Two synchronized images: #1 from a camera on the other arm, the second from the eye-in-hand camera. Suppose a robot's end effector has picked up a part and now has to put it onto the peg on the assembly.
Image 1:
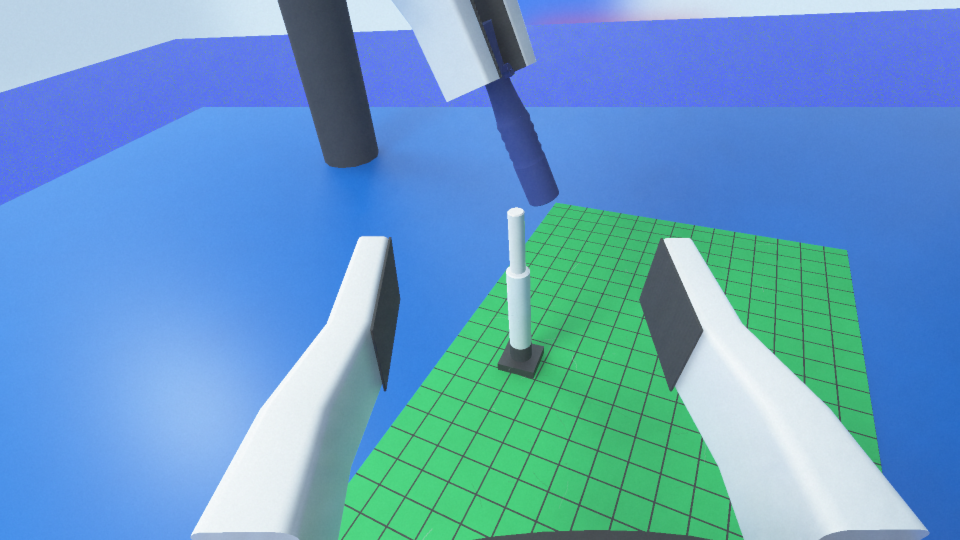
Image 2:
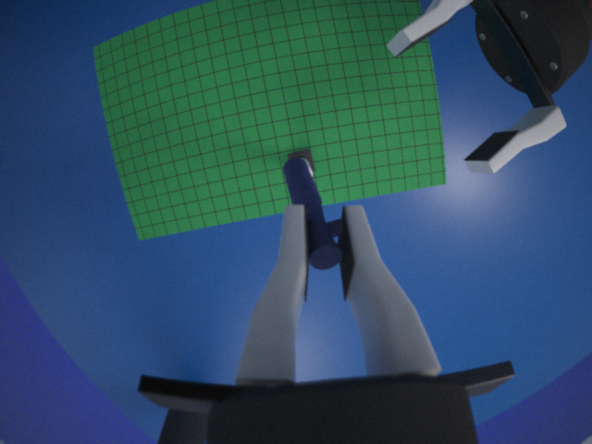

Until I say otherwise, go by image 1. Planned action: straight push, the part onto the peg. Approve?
Not yet. Tilt the part's tail end 20.0° right and 2.9° closer to the camera, pivoting on its leading end. Move the part 13 mm left. Then guide it straight on.
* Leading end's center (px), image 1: (544, 197)
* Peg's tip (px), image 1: (515, 211)
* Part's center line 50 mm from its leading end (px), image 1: (501, 91)
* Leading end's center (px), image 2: (295, 168)
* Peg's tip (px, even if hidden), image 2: (306, 184)
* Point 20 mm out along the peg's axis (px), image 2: (308, 191)
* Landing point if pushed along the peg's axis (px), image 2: (295, 166)
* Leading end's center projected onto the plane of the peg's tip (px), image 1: (544, 210)
